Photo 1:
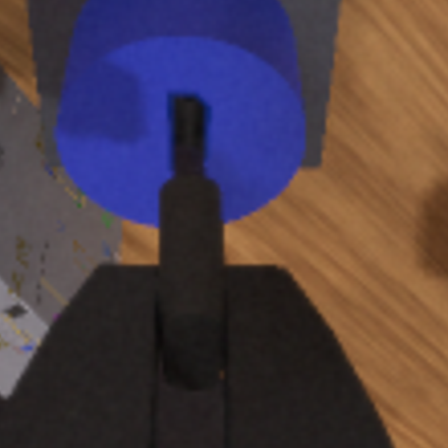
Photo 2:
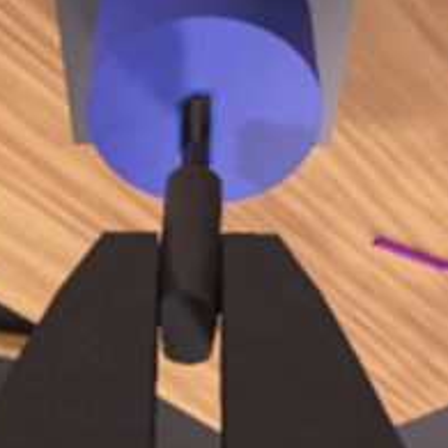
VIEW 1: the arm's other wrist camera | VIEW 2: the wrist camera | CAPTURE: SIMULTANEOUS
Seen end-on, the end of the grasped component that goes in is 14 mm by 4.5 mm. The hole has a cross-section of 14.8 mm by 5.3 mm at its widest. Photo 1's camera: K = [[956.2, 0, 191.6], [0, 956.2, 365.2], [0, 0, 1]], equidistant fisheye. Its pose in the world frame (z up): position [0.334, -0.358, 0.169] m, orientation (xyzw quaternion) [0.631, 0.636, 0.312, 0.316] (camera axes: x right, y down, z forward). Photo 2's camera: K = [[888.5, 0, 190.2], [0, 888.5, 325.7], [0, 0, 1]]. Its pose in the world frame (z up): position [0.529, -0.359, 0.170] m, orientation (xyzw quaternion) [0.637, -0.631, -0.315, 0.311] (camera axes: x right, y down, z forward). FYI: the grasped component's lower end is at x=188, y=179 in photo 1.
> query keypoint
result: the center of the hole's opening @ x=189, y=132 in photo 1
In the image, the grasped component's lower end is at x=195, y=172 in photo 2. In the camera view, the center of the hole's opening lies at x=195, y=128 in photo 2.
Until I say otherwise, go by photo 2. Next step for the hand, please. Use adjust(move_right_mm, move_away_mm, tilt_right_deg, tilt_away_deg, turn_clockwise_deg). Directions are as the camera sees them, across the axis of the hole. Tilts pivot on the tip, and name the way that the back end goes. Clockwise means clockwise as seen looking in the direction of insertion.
adjust(0.0, 0.1, 2, 1, 0)

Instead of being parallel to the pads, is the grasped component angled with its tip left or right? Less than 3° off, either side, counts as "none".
none
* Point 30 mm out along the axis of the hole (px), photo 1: x=186, y=271
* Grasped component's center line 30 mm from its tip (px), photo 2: x=188, y=314
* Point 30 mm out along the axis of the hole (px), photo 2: x=194, y=260
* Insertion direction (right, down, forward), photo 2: [0.01, -0.79, 0.61]
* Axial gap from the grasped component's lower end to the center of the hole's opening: 11.1 mm
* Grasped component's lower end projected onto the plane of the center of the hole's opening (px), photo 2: x=195, y=128
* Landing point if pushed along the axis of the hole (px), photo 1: x=189, y=133

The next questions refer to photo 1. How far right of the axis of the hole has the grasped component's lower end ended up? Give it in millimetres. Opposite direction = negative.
0.0
